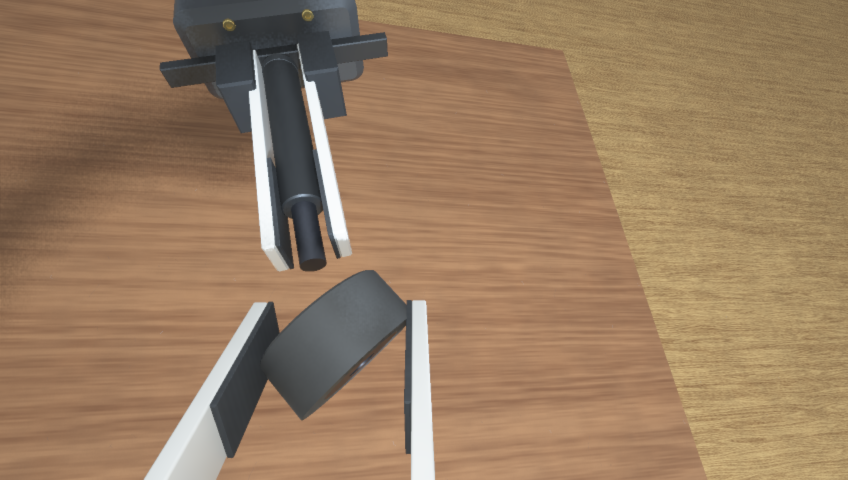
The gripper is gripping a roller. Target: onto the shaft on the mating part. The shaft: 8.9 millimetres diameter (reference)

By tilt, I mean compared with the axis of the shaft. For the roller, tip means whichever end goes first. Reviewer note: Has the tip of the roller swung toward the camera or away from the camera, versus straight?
The tip has swung 8° toward the camera.
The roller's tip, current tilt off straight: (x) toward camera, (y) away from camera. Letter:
x
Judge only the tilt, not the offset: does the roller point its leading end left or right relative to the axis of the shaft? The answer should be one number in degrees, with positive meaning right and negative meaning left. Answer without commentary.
-29
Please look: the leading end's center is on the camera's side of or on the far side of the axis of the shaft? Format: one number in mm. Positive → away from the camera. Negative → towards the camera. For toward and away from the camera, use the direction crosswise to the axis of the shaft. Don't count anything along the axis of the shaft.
0.2
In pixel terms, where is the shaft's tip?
[313, 265]
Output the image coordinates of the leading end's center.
[321, 317]
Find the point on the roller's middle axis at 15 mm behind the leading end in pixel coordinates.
[352, 353]
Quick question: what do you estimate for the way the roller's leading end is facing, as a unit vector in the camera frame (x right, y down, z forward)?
[-0.69, -0.70, 0.18]
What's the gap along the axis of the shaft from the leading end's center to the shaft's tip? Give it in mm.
18.9 mm
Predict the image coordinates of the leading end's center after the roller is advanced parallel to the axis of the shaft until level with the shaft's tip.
[312, 265]
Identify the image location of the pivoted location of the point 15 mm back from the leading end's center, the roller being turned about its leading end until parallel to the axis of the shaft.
[329, 364]
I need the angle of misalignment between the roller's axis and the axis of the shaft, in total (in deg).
30 degrees
